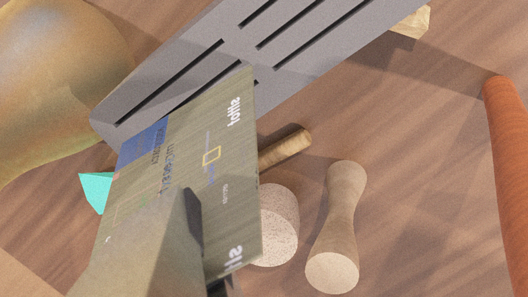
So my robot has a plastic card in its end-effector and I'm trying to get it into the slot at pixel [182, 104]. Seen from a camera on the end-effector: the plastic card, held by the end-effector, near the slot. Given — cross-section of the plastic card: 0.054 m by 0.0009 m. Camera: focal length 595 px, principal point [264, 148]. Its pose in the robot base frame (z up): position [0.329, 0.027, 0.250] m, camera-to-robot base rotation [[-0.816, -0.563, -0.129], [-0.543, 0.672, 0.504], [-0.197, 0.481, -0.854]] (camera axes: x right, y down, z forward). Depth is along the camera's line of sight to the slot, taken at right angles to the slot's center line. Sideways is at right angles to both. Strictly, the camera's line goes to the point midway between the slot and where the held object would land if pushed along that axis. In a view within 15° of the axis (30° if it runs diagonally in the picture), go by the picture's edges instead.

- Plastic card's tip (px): [185, 105]
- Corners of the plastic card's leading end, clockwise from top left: [125, 140], [247, 66], [249, 68], [127, 142]
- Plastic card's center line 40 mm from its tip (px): [175, 178]
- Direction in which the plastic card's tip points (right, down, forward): [-0.04, -0.57, 0.82]
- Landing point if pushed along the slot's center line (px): [189, 99]
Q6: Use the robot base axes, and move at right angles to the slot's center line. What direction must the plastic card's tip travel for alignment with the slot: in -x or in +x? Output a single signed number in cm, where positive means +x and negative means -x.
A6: 0.10
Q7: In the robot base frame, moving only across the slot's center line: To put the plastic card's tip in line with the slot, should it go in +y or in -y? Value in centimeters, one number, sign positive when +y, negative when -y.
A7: 0.35
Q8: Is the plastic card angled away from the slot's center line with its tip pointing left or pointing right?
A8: Left
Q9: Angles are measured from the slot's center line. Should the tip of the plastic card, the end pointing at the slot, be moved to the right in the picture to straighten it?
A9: Yes
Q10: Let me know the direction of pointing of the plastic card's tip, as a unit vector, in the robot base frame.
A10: [0.25, 0.05, -0.97]
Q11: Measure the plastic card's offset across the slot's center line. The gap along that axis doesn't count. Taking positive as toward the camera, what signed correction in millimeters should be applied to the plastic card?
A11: -3.5 mm
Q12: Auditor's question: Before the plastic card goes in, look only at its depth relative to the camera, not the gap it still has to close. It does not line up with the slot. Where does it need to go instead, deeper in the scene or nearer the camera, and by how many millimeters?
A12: Deeper in the scene, 3.5 mm
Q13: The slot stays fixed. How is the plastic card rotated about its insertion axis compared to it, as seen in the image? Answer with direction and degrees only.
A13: clockwise 8 degrees
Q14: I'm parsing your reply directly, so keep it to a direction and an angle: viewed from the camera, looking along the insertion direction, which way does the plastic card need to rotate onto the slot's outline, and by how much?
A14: counterclockwise 8°
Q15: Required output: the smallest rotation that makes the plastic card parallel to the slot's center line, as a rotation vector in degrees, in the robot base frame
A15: [-3, 14, 0]
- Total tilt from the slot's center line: 15°
